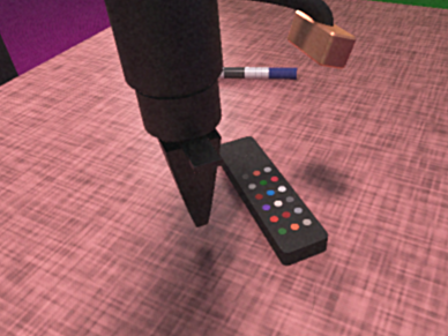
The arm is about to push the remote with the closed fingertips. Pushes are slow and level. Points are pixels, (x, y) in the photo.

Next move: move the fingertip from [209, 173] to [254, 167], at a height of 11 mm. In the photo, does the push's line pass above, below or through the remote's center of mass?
Above it

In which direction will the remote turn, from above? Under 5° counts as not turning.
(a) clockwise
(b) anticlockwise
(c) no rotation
a
